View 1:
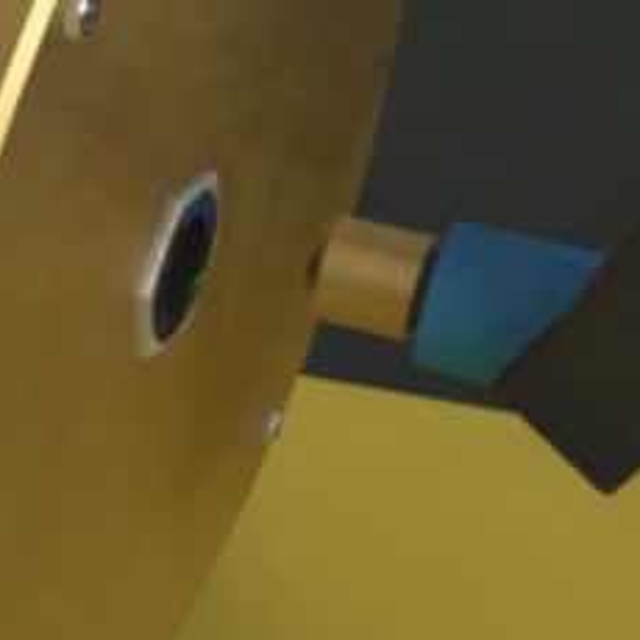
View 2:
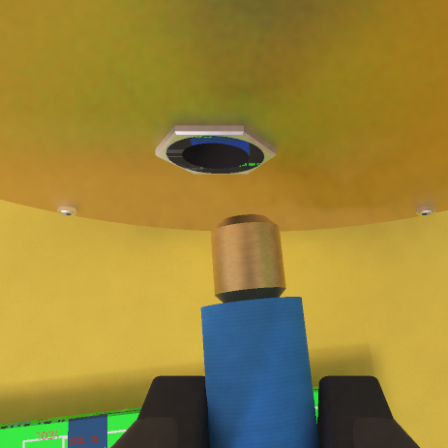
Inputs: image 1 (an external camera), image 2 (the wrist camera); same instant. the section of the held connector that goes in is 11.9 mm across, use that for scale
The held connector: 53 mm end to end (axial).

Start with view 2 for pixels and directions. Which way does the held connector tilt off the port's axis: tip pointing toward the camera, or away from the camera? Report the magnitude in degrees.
1° away

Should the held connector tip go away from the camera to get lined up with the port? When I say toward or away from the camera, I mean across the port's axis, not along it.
Yes

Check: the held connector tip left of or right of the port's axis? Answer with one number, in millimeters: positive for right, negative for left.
5

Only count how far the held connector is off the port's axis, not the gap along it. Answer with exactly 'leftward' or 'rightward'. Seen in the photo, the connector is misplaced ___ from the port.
rightward

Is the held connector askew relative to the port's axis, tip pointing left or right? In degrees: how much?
6° left

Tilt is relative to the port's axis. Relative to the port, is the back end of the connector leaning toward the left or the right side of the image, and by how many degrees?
Toward the right side, 6 degrees
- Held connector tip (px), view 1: (313, 262)
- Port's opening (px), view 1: (184, 266)
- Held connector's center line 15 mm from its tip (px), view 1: (445, 295)
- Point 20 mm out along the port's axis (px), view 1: (351, 316)
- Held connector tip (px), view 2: (244, 221)
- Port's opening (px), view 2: (215, 156)
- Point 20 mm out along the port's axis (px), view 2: (212, 263)
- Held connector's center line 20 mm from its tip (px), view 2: (255, 340)
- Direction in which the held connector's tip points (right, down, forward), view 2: [-0.10, -0.96, 0.26]
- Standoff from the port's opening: 13 mm
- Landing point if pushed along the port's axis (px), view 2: (244, 151)
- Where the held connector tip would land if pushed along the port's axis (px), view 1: (206, 231)
